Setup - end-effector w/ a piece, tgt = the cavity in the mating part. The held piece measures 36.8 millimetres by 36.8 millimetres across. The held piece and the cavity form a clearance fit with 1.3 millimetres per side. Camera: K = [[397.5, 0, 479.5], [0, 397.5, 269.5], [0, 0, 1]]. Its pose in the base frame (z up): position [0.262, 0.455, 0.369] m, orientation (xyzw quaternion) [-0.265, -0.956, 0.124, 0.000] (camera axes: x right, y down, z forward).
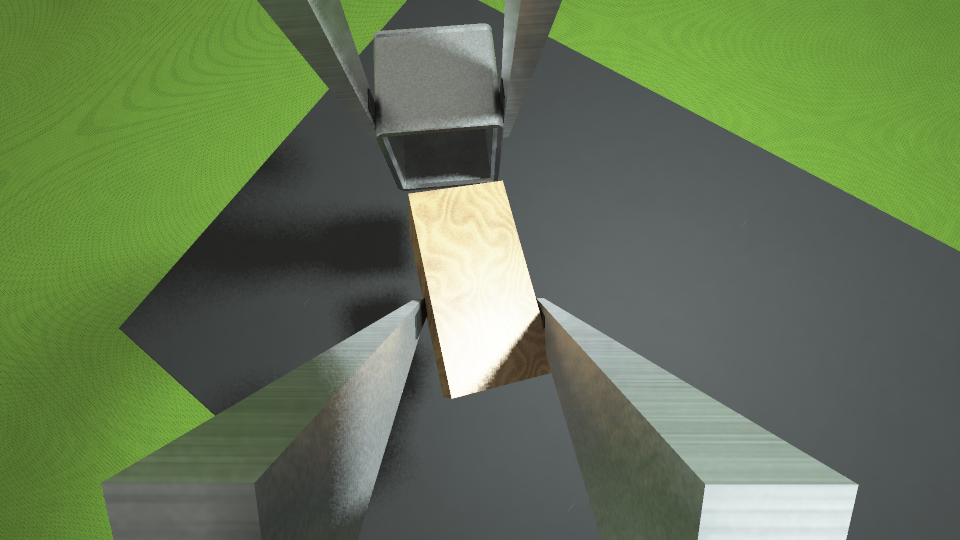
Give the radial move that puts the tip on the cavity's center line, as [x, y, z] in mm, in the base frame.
[0.7, -0.4, 7.3]

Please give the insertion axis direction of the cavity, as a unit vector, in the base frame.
[-0.43, -0.90, -0.01]

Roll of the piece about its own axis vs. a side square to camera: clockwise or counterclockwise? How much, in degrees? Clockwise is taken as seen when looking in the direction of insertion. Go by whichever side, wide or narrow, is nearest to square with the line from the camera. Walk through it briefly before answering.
Across its tip, its midline runs from (408, 214) to (493, 201)
Square to the camera, that would run from (409, 218) to (494, 198)
So it's rolled about 11° clockwise
Final answer: 11° clockwise

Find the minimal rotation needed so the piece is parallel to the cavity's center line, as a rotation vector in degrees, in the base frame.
[0, 0, -8]

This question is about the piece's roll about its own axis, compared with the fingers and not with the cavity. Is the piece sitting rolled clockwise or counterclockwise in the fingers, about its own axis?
clockwise

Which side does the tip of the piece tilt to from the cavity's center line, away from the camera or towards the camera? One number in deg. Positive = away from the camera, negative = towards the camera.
0

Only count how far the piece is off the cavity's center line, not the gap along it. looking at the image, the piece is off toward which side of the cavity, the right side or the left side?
the right side

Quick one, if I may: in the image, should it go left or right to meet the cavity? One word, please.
left

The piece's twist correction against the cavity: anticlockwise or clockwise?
The twist correction is anticlockwise.

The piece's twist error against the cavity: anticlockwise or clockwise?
The twist error is clockwise.

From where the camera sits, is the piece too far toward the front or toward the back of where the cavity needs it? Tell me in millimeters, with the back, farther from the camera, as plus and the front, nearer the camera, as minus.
+7.1 mm

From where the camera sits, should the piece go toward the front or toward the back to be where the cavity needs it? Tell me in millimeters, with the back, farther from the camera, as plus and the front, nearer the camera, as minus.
-7.1 mm

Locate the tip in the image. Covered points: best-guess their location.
(452, 208)

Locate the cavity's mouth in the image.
(444, 162)

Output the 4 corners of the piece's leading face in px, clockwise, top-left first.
(408, 193), (502, 180), (486, 219), (409, 231)

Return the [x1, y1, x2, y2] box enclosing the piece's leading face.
[408, 180, 502, 231]

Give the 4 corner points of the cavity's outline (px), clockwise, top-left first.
(386, 138), (493, 130), (490, 180), (406, 187)

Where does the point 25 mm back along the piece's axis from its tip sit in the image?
(465, 263)

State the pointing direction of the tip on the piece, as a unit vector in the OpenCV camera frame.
[-0.23, -0.94, 0.25]

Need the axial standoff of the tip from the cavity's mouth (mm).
17.6

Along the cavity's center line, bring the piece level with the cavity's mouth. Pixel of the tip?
(449, 170)

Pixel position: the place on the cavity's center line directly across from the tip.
(447, 201)

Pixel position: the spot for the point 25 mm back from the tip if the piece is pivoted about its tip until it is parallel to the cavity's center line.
(456, 265)

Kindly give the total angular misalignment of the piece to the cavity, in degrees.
8
